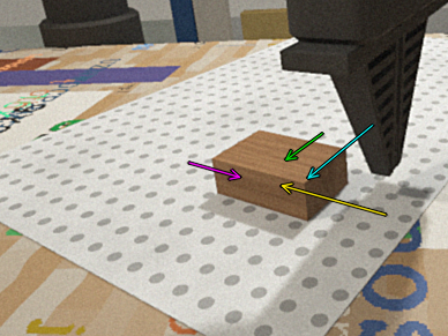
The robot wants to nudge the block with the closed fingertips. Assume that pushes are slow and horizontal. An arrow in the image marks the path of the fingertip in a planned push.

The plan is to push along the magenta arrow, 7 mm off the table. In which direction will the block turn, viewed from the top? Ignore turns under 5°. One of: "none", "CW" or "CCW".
CCW
